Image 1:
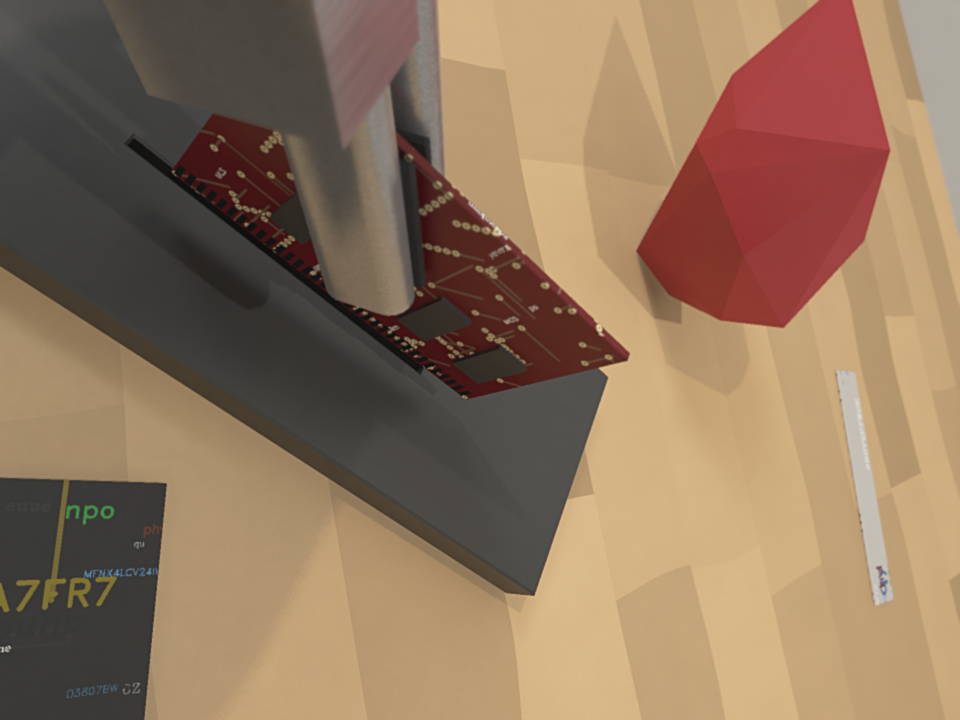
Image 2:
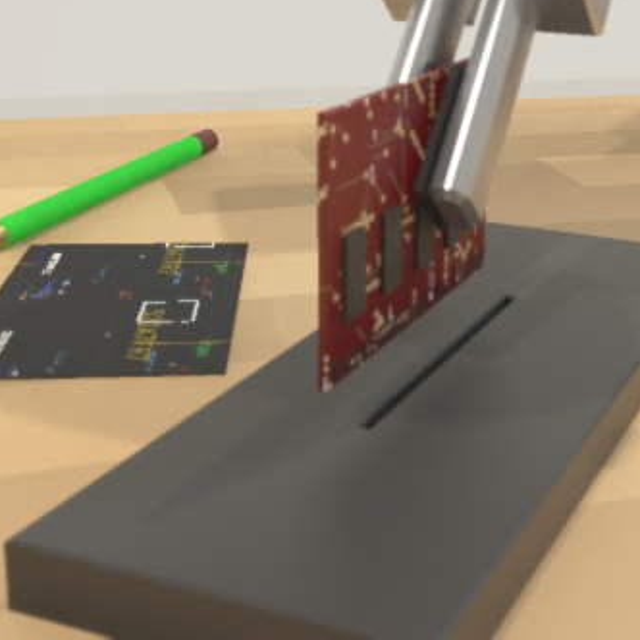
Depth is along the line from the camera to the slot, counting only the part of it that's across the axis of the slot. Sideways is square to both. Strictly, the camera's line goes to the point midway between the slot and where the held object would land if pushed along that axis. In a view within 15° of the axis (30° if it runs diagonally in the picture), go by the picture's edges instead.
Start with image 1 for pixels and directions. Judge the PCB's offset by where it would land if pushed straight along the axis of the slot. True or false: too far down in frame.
True
